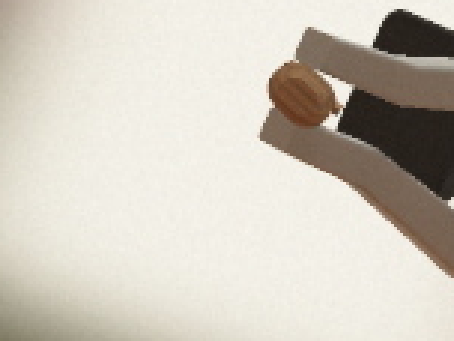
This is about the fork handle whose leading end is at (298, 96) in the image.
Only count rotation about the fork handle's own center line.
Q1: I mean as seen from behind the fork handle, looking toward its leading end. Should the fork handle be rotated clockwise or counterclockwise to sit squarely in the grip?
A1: Clockwise
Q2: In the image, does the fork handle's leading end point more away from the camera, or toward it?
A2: Toward
